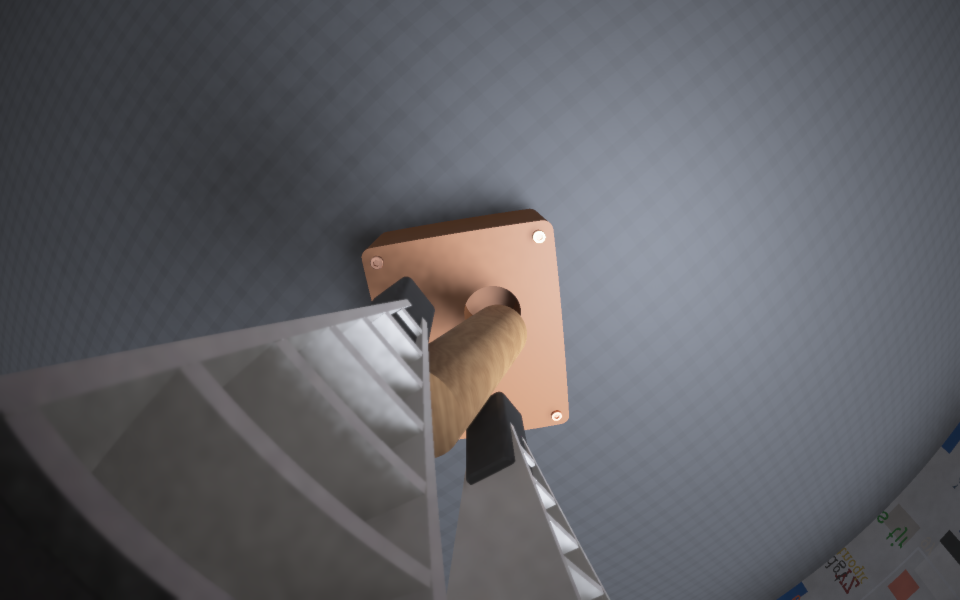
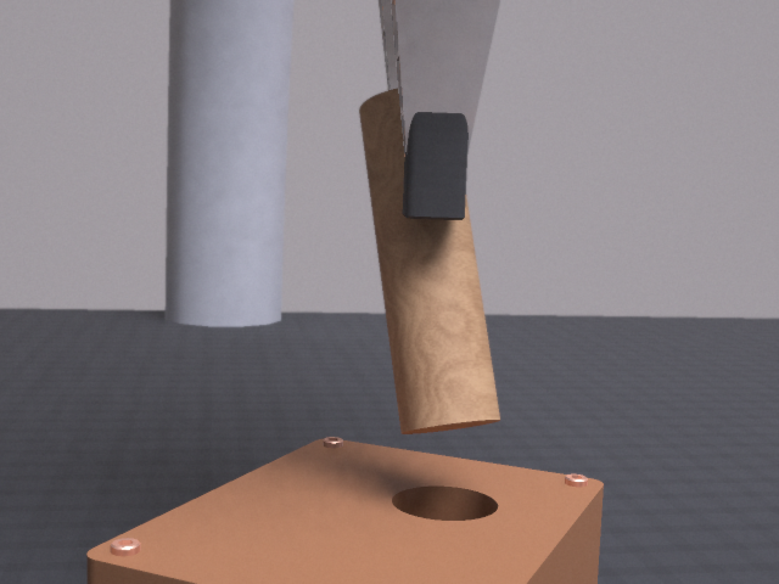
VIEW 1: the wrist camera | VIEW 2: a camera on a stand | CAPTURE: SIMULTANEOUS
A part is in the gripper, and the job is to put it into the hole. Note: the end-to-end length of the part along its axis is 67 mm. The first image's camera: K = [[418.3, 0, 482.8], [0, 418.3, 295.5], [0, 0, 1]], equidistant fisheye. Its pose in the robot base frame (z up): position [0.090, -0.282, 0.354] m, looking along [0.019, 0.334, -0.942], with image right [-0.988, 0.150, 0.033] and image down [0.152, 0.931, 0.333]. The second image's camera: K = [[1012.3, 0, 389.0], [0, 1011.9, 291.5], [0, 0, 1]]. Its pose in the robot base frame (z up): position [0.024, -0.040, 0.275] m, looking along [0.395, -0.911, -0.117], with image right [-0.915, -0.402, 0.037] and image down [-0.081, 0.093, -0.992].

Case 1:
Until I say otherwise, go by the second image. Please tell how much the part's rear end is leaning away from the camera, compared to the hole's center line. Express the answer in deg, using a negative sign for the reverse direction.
18

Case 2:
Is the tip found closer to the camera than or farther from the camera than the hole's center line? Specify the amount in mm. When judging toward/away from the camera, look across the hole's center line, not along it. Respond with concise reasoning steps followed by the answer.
The second image: tip at [450, 427], hole at [444, 502]
The first image: tip at [498, 333], hole at [492, 313]
Let g be the gap along the axis, d the offset away from the second image's camera, and s the offset to the right in the second image
s ≈ 0.5 mm
In the second image it looks 14.5 mm out along the axis: 0.95 g + 0.31 d = 14.5
In the first image it looks 7.0 mm out along the axis: 0.38 g - 0.87 d - 0.32 s = 7.0
Solving: g = 15.7 mm, d = -1.4 mm
So: Closer, 1.4 mm
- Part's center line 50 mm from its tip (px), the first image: [445, 384]
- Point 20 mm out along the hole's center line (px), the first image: [495, 335]
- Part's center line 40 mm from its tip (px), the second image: [423, 230]
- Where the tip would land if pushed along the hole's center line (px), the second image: [447, 505]
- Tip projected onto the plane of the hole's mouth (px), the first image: [495, 315]

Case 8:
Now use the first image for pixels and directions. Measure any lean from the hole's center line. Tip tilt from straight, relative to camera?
13° away from the camera.

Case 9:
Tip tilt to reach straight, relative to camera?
13° toward the camera.

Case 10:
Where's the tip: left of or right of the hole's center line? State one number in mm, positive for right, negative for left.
0.9

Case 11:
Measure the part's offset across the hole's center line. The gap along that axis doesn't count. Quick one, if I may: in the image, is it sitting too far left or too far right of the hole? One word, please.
right

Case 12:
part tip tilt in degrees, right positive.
16

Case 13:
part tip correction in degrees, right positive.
-16
